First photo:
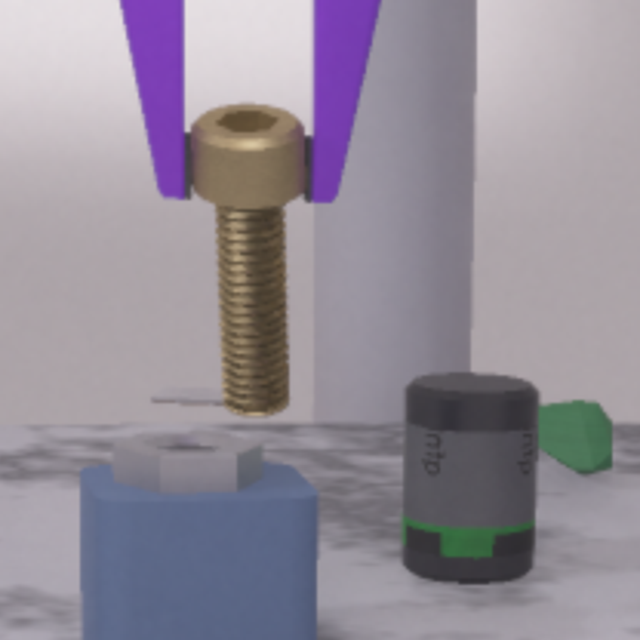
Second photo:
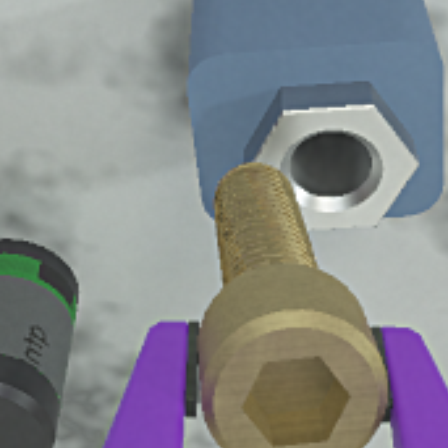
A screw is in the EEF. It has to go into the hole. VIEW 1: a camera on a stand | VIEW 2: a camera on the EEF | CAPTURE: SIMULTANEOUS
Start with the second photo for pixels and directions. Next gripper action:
Tilt the screw's back end 5 degrees to the left and 17 degrees further from the camera, pivoting on its tip. Move the screw 15.4 mm to the right and 2.0 mm further from the camera. Then guide it straight in.
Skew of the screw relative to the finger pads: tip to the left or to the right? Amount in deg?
3 degrees left
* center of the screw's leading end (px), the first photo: (256, 403)
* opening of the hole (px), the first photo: (188, 443)
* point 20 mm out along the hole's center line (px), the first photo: (188, 357)
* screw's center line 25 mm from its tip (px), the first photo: (253, 305)
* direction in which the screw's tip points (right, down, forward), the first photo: [-0.05, 0.86, 0.52]
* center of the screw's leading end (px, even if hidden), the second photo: (254, 199)
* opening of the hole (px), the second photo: (331, 171)
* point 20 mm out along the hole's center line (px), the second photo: (339, 239)
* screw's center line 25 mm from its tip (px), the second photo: (265, 255)
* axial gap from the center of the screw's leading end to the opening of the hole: 9.5 mm
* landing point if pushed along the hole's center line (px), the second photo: (253, 168)
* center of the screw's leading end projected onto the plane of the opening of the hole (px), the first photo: (256, 443)
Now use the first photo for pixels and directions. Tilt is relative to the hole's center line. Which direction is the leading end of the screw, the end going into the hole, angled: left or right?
right
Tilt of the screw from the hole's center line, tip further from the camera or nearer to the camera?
further
